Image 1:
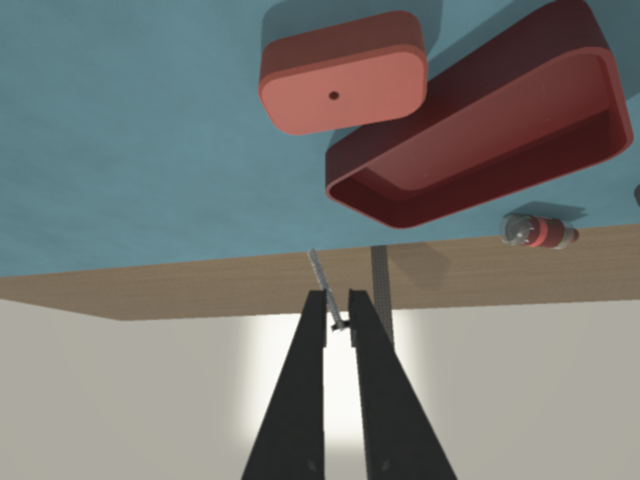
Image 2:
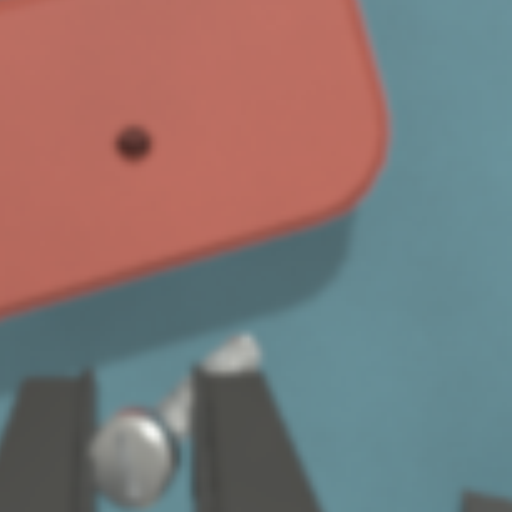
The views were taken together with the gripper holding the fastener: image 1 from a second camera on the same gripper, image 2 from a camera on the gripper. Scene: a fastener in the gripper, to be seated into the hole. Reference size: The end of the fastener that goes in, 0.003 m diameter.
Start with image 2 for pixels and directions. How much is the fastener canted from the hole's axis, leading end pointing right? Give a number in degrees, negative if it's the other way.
20.2
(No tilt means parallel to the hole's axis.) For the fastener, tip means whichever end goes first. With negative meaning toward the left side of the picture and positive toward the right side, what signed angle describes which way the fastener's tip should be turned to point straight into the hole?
-20.2°
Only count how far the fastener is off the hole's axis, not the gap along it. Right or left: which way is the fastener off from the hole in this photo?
It's off to the right.
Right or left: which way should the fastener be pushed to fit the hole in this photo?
It should be pushed to the left.
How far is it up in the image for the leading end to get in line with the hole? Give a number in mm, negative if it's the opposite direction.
6.0
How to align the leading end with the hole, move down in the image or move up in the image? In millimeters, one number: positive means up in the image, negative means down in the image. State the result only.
6.0
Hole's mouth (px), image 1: (334, 95)
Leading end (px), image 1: (311, 250)
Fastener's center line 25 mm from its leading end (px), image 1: (340, 326)
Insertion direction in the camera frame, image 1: [0.00, -0.93, 0.38]
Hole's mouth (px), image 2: (133, 145)
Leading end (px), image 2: (242, 353)
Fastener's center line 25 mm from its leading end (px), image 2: (133, 457)
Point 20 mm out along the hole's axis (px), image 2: (133, 171)
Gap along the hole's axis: 71.5 mm
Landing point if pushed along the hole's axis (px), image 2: (204, 195)
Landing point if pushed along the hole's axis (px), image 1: (313, 83)
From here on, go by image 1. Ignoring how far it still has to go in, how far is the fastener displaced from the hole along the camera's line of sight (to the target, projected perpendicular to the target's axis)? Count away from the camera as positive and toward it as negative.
-6.4 mm
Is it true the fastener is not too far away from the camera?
Yes
